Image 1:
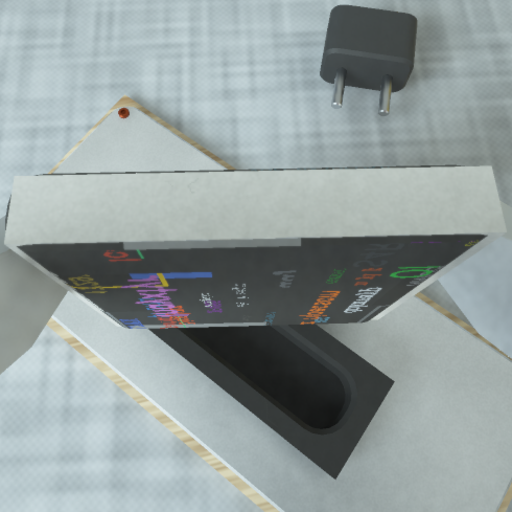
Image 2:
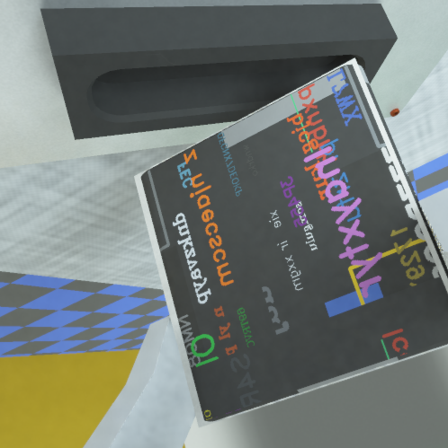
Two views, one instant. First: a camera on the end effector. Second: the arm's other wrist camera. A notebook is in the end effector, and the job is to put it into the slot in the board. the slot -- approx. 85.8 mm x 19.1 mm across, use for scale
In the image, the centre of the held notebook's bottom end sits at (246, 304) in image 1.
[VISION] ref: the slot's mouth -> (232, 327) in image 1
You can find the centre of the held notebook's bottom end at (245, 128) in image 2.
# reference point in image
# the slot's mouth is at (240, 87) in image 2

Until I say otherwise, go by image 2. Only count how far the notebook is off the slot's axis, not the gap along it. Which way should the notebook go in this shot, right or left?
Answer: It should go right.
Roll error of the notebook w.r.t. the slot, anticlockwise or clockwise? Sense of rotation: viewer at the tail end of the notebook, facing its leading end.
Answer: anticlockwise
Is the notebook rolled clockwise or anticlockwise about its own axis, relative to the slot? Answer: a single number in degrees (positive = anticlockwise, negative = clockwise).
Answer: 38
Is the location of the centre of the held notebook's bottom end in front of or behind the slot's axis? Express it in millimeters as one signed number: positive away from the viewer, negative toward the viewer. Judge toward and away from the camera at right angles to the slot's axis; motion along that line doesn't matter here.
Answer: 6.3
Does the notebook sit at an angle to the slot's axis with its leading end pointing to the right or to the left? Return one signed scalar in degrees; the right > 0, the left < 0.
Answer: 1
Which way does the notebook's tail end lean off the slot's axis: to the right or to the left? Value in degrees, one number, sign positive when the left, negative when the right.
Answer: 1
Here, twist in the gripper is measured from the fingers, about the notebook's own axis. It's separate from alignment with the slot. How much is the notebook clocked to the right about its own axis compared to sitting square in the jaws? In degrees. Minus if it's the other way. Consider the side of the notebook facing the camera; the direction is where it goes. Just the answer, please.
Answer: 0
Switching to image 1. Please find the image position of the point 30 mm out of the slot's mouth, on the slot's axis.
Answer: (229, 309)
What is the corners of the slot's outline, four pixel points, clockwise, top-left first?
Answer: (151, 230), (362, 386), (328, 440), (115, 273)
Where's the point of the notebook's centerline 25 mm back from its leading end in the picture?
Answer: (247, 285)
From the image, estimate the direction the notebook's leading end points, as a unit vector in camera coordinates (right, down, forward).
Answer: [-0.01, 0.38, 0.92]
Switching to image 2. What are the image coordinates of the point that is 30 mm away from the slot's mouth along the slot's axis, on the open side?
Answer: (271, 170)
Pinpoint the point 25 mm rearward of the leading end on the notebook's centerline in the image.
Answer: (268, 197)
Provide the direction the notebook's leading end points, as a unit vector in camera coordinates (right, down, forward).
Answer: [-0.31, -0.92, 0.24]
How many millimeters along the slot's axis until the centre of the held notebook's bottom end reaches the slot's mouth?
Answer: 10.1 mm
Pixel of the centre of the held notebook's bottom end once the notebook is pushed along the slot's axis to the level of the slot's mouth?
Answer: (236, 102)
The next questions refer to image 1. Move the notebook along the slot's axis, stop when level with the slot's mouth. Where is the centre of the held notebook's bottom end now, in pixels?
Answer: (246, 310)
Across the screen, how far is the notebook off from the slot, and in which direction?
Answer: 4.4 mm to the right
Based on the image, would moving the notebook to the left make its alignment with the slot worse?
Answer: No
